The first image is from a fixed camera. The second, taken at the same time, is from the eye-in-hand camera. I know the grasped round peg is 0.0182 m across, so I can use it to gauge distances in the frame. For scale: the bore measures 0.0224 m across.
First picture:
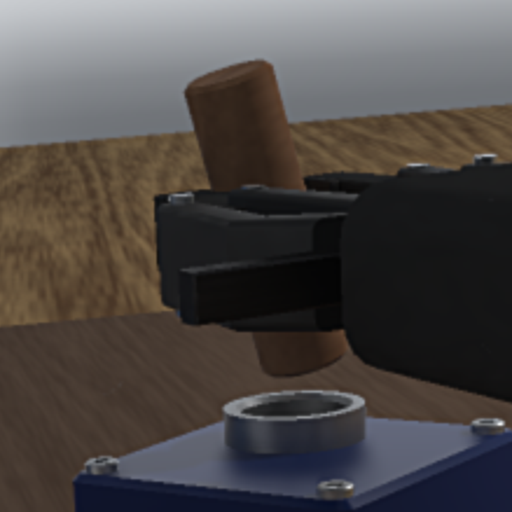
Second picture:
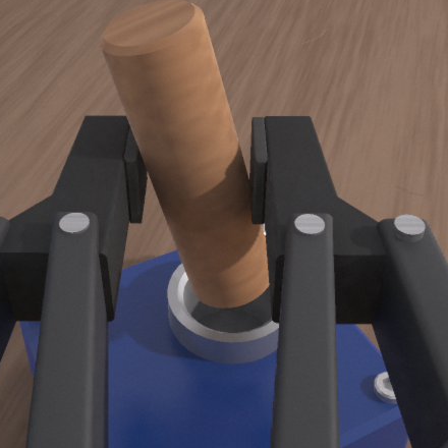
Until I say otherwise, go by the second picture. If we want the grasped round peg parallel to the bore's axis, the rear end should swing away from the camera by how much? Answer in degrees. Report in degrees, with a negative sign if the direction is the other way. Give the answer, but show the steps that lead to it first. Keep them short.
If it were straight, the grasped round peg would be seen about 44° from end-on
It's seen about 45° from end-on
Its rear end leans 45 - 44 = 1° farther from the camera, so its tip points closer to the camera
So: -1

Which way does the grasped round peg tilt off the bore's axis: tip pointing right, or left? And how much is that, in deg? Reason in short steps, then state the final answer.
Tip at [233, 279]
50 mm back along its center line: [169, 84]
If it were straight, that would be at [238, 78]
The difference has a component of 68.4 px left
At about 5.67 px/mm, that's 68.4 / 5.67 = 12.1 mm
Its rear end leans asin(12.1 / 50) = 14° that way, so its tip points right
So: right, 14 degrees

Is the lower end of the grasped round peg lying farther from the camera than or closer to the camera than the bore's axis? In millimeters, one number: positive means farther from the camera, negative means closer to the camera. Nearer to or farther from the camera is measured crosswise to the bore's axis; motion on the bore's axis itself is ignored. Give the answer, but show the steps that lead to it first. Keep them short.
The second picture: tip at [233, 279], bore at [231, 290]
The first picture: tip at [305, 362], bore at [293, 404]
Let g be the gap along the axis, d the offset away from the second picture's camera, and s the offset to the right in the second picture
s ≈ 0.3 mm
In the second picture it looks 2.5 mm out along the axis: 0.68 g + 0.73 d = 2.5
In the first picture it looks 8.6 mm out along the axis: 0.98 g + 0.18 d + 0.09 s = 8.6
Solving: g = 9.8 mm, d = -5.7 mm
So: -5.7

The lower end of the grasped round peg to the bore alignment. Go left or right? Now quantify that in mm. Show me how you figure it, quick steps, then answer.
Tip at [233, 279], bore at [231, 290]
Gap along the axis ≈ 9.7 mm
Pushed straight in, it lands at [232, 309]
Its miss has a component of 1.5 px right
Scale that way ≈ 4.4 px/mm
Offset = 1.5 / 4.4 = 0.3 mm
So: left, 0.3 mm
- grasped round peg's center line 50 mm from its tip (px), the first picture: [242, 133]
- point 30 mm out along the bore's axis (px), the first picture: [288, 263]
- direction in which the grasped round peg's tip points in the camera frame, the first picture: [0.32, 0.90, 0.31]
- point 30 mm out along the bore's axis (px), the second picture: [233, 190]
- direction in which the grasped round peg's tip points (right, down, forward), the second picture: [0.25, 0.79, 0.56]
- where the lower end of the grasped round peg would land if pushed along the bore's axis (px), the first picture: [307, 408]
